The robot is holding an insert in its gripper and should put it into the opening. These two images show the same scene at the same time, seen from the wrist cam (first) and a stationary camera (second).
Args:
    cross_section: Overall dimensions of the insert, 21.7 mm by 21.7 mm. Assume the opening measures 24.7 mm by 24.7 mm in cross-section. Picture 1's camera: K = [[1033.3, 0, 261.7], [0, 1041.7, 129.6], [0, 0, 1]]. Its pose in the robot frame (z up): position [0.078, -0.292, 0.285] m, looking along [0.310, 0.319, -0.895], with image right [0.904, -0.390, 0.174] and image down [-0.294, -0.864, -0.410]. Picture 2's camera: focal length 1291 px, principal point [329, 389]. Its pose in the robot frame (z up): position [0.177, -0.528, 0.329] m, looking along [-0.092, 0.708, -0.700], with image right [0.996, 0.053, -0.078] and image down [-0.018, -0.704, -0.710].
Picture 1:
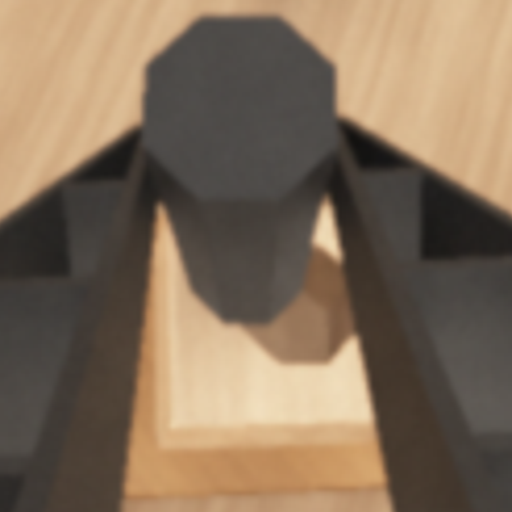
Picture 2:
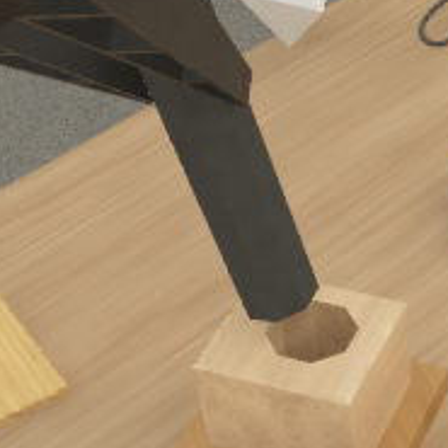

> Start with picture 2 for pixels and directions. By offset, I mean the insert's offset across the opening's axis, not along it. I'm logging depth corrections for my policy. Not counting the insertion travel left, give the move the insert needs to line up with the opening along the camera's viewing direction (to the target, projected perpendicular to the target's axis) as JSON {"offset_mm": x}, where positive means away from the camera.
{"offset_mm": -10.3}
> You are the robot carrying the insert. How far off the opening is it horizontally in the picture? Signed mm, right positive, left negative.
-7.7 mm
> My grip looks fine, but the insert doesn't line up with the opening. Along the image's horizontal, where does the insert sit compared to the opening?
To the left of it.
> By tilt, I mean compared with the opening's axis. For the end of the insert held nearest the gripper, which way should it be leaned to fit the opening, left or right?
right
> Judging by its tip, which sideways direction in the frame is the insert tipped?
Right
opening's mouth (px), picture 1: [300, 302]
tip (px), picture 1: [246, 268]
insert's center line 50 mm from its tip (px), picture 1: [243, 202]
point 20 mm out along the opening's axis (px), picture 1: [322, 274]
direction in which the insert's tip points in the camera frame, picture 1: [-0.01, 0.32, 0.95]
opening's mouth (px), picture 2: [312, 330]
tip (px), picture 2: [280, 294]
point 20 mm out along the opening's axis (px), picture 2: [305, 276]
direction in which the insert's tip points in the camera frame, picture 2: [0.27, 0.67, 0.69]
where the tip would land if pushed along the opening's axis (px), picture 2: [282, 310]
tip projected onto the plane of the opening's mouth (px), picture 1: [241, 277]
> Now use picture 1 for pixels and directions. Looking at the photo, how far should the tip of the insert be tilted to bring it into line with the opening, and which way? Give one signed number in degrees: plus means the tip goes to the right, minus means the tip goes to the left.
-9.6°
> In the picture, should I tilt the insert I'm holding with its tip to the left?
Yes
